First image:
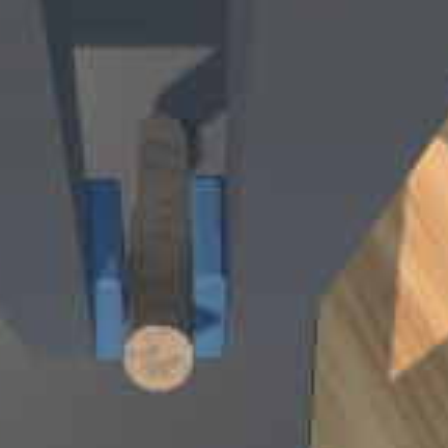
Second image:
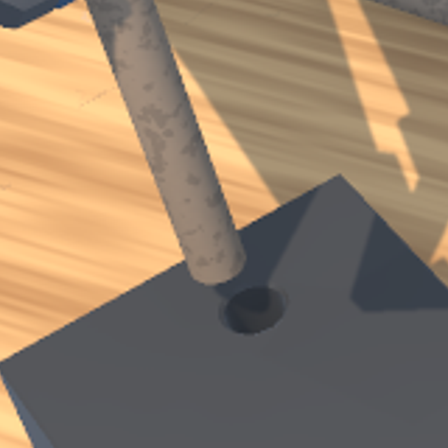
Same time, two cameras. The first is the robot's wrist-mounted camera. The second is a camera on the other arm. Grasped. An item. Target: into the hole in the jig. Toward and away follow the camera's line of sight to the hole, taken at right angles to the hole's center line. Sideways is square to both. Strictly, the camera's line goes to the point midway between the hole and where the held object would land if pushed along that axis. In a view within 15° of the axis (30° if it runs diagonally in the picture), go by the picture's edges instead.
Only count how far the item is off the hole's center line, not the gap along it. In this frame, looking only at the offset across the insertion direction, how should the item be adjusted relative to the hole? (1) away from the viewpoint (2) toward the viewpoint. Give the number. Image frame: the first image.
1
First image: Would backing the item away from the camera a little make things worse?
No
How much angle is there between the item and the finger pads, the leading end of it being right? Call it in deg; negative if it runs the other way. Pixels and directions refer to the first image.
1
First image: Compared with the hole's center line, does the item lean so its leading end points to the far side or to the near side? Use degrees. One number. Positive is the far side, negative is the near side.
4
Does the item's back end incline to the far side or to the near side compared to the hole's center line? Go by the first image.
Near side
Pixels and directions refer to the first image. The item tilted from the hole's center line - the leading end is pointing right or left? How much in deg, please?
1° right
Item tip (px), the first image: (160, 141)
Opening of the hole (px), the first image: (172, 148)
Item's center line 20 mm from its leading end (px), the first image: (159, 225)
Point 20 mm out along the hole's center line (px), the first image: (175, 246)
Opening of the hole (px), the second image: (253, 307)
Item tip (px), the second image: (217, 263)
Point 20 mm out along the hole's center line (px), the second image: (201, 142)
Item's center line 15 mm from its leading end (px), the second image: (169, 132)
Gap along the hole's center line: 4.4 mm
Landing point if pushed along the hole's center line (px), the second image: (229, 297)
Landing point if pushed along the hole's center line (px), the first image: (160, 121)
